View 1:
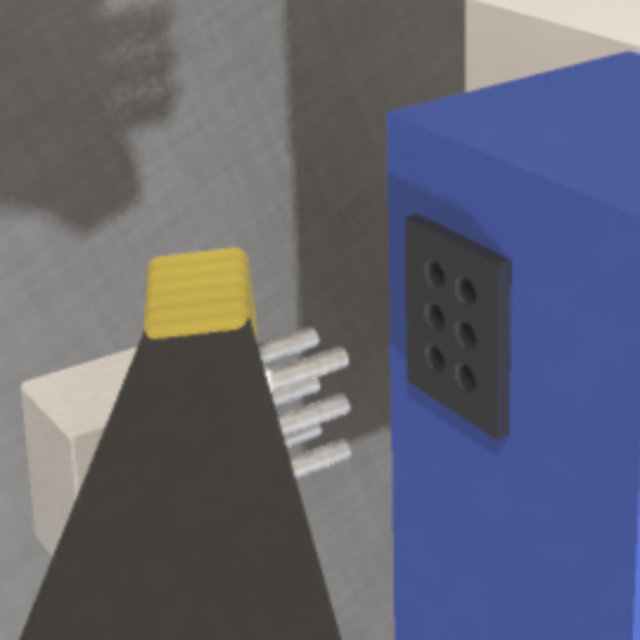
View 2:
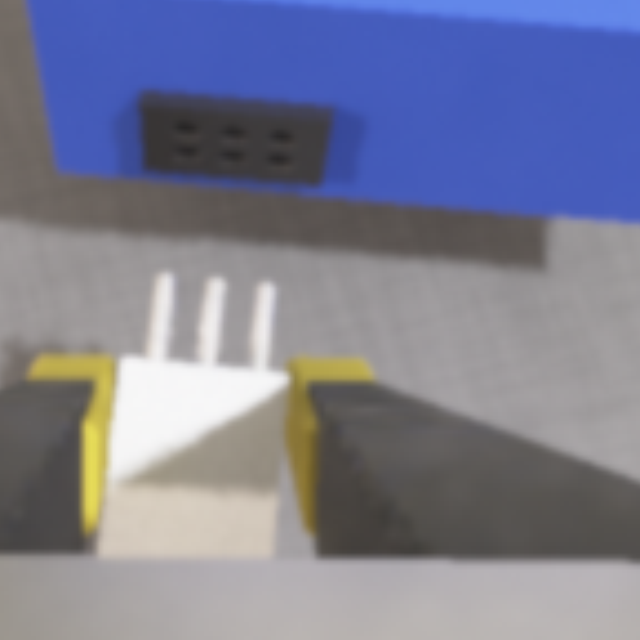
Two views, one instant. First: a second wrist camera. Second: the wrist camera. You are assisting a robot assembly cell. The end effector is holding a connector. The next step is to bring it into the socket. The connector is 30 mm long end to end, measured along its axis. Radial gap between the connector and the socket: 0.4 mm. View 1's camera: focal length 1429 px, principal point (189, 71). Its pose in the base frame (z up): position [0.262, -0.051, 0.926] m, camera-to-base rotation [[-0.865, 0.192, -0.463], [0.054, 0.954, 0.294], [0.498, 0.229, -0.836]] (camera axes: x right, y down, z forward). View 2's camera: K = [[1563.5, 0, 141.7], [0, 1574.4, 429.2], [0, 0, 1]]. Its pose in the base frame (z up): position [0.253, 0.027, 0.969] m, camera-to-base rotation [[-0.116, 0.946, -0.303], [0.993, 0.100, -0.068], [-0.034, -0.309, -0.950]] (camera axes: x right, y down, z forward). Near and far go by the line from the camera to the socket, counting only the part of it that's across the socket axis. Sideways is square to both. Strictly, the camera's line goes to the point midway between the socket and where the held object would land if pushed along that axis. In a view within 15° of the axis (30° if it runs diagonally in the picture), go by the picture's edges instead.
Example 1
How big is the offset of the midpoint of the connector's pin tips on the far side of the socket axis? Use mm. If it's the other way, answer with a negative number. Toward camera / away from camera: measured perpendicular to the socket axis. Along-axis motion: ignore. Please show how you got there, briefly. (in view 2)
View 2: tip at (215, 293), socket at (233, 147)
View 1: tip at (328, 392), socket at (449, 326)
Let g be the gap along the axis, d the offset away from view 2's camera, and s the offset to the right in view 2
s ≈ -0.2 mm
In view 2 it looks 14.6 mm out along the axis: 0.88 g + 0.47 d = 14.6
In view 1 it looks 2.2 mm across the axis (down is positive): -0.58 d + 0.81 s = 2.2
Solving: g = 18.8 mm, d = -4.1 mm
Answer: -4.1
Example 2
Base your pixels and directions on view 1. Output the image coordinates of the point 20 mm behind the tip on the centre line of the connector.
(151, 454)
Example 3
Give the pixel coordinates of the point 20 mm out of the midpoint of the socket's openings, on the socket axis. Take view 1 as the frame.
(295, 380)
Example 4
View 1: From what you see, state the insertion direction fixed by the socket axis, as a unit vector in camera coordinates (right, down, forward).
[0.87, -0.19, 0.46]
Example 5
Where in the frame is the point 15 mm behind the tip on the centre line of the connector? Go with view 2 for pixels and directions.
(200, 433)
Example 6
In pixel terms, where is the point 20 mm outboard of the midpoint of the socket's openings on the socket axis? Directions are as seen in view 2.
(215, 319)
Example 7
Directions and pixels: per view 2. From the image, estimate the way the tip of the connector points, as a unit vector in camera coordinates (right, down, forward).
[0.12, -0.95, 0.30]
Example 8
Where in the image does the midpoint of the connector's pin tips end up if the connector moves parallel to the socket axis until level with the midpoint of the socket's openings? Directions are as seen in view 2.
(233, 129)
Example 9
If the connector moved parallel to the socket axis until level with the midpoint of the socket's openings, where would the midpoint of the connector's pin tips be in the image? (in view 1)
(474, 339)
